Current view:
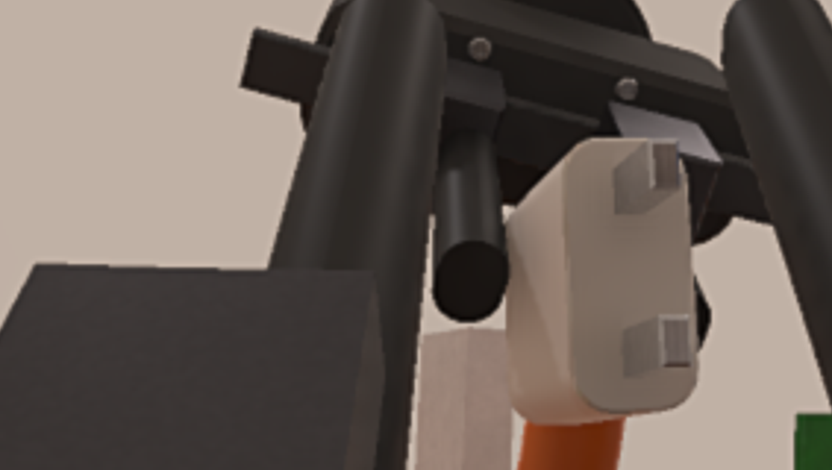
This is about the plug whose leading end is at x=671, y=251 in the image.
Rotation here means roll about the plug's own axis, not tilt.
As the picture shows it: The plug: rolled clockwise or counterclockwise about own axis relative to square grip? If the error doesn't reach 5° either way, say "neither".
counterclockwise

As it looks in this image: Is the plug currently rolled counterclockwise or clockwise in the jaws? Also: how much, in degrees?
counterclockwise, 14°

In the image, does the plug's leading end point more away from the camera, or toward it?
toward
